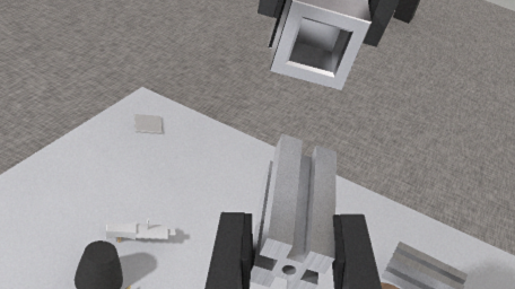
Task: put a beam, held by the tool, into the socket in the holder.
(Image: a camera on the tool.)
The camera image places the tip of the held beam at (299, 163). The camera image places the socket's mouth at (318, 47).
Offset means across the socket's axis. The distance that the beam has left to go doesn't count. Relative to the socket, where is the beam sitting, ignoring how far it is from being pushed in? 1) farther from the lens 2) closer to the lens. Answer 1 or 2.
1
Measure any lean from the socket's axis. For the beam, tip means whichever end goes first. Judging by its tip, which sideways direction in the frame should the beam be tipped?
Left
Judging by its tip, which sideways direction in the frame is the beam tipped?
Right
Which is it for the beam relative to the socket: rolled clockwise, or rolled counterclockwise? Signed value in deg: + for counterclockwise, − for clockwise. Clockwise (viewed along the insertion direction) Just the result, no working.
-3
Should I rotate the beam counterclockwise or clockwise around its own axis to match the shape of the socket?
counterclockwise
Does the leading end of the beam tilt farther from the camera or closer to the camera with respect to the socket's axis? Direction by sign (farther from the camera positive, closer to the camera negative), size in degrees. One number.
+1
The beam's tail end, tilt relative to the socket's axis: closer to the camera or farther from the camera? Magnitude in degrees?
1 degree closer
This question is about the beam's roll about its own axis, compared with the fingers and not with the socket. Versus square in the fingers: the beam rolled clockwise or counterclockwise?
clockwise
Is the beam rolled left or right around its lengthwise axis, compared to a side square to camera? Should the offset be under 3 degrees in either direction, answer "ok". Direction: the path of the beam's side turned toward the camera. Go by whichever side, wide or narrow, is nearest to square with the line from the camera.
right
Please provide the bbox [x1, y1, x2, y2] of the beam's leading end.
[263, 133, 336, 191]
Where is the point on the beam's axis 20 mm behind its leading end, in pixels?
(295, 201)
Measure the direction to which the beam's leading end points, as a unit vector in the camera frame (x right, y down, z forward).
[0.11, -0.67, 0.74]
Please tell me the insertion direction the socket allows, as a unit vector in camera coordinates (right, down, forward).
[0.06, -0.69, 0.73]
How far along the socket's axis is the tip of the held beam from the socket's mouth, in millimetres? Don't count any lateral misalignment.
66.1 mm
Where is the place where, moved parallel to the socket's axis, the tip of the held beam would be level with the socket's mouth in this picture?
(301, 67)
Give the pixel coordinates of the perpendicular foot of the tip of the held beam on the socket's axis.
(320, 142)
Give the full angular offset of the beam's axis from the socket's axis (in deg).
3
